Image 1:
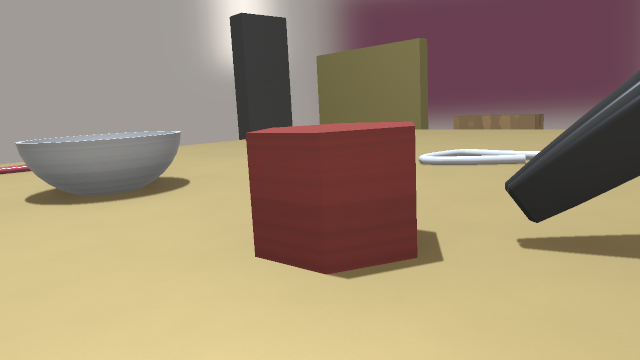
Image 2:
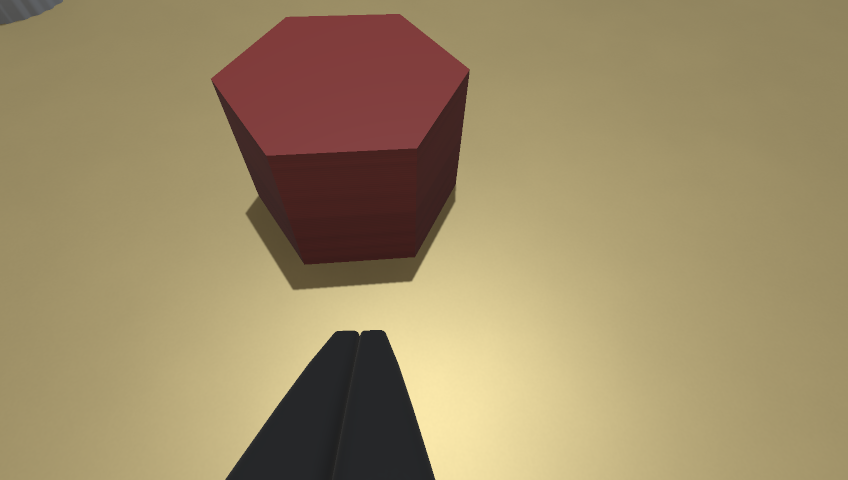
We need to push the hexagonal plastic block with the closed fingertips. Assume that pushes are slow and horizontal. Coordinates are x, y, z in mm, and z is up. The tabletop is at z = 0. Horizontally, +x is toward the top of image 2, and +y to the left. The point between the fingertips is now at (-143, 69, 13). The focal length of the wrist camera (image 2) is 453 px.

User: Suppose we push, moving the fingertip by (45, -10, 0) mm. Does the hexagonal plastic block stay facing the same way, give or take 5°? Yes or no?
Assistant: No

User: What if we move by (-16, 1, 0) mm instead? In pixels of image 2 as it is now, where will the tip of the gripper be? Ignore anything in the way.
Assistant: (352, 432)
